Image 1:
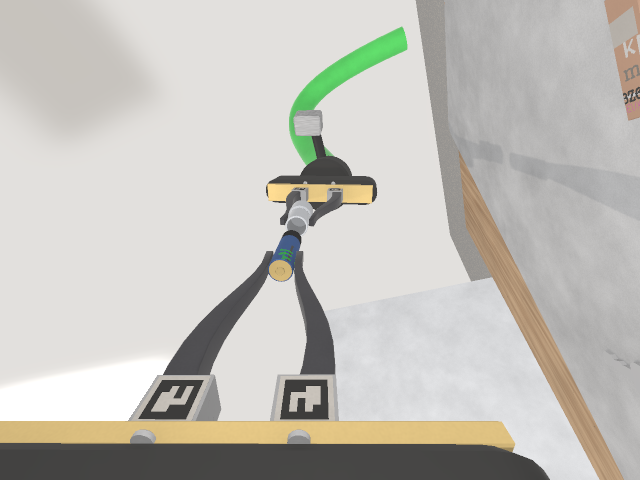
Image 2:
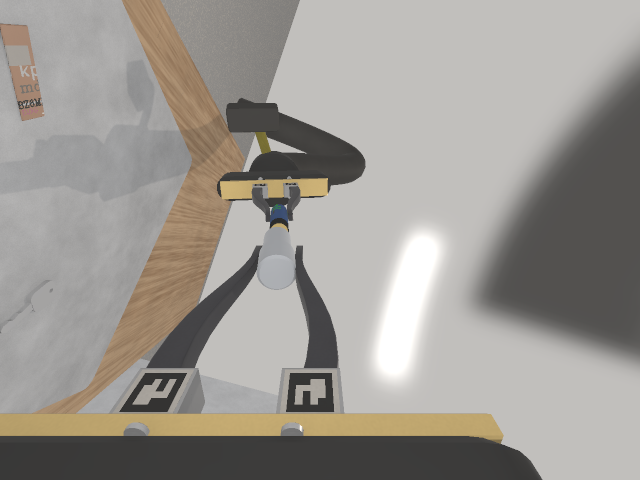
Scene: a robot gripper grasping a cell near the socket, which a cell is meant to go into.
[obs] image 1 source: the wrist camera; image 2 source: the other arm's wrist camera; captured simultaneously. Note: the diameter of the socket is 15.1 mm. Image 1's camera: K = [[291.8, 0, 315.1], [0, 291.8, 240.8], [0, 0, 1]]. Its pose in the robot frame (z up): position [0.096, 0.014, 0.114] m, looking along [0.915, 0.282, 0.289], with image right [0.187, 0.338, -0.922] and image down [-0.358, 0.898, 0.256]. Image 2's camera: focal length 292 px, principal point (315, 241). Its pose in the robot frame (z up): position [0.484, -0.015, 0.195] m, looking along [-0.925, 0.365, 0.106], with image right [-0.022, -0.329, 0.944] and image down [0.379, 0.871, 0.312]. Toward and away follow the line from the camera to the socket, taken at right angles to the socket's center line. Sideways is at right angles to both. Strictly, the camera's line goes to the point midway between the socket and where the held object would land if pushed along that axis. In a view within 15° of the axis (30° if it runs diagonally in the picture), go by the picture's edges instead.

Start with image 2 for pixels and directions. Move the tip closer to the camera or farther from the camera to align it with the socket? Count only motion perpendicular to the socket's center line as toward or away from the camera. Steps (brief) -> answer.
Image 2: tip at (279, 231), socket at (277, 239)
Image 1: tip at (291, 239), socket at (296, 226)
Let g be the gap along the axis, d the offset away from image 2's camera, and s the offset to the right in image 2
s ≈ 1.2 mm
In image 2 it looks 5.4 mm out along the axis: 0.37 g - 0.93 d + 0.01 s = 5.4
In image 1 it looks 9.6 mm out along the axis: 0.33 g + 0.86 d + 0.38 s = 9.6
Solving: g = 21.0 mm, d = 2.6 mm
Answer: closer
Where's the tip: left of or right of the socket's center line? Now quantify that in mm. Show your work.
Tip at (279, 231), socket at (277, 239)
Gap along the axis ≈ 20.8 mm
Pushed straight in, it lands at (279, 242)
Its miss has a component of 1.9 px right
Scale that way ≈ 1.51 px/mm
Offset = 1.9 / 1.51 = 1.3 mm
Answer: right, 1.3 mm
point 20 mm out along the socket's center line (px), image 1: (293, 235)
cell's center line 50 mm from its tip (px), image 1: (280, 270)
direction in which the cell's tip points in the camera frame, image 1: [0.05, -0.36, 0.93]
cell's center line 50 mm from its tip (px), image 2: (279, 211)
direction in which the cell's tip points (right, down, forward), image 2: [0.11, 0.38, -0.92]
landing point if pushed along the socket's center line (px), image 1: (295, 230)
